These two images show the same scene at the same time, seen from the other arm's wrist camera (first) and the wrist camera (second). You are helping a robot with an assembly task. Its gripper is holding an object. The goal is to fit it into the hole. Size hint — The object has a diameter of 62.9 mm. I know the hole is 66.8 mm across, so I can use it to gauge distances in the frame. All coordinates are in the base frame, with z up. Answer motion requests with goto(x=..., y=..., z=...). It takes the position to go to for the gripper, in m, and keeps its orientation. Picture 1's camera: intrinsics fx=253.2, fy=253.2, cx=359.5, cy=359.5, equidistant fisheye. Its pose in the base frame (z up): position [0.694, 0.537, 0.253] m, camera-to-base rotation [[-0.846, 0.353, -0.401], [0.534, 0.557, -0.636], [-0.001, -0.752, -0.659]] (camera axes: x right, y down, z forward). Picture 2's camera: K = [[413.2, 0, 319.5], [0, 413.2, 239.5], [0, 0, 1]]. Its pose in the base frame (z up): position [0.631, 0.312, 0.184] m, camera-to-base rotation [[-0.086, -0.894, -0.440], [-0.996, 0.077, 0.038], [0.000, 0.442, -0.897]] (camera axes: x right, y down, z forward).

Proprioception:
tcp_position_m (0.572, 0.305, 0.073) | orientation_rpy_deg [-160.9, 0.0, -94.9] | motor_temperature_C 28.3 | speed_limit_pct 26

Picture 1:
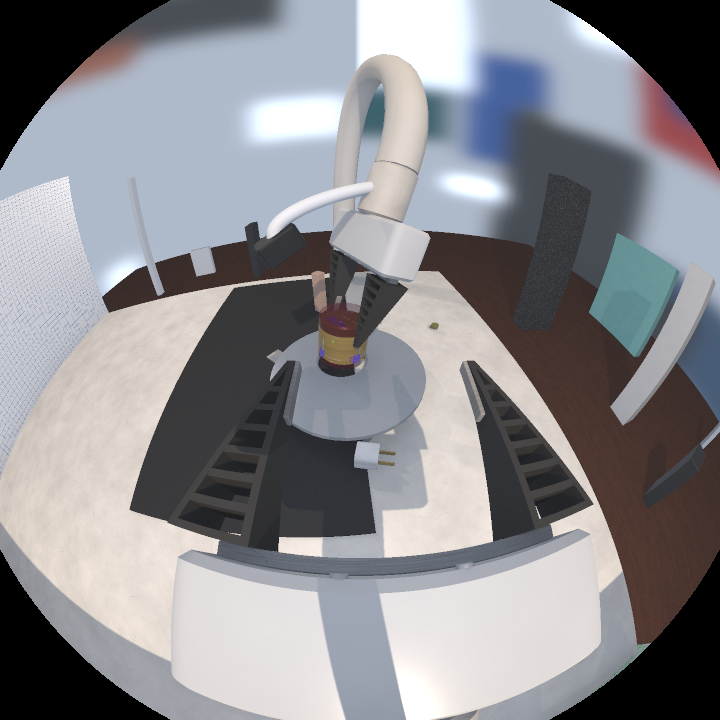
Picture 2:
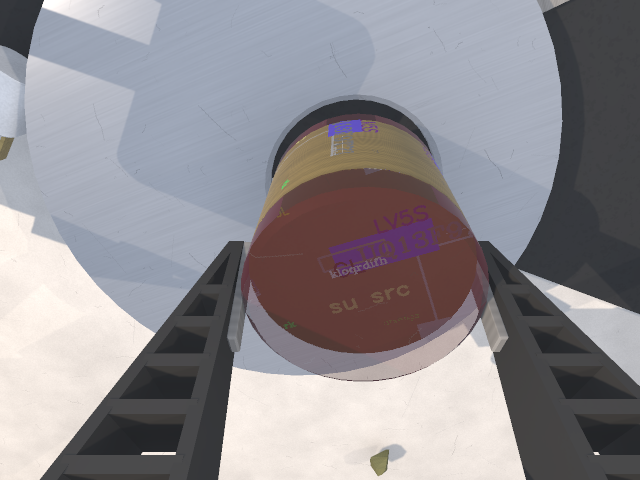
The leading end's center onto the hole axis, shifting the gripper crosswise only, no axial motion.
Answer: goto(x=0.572, y=0.305, z=0.073)
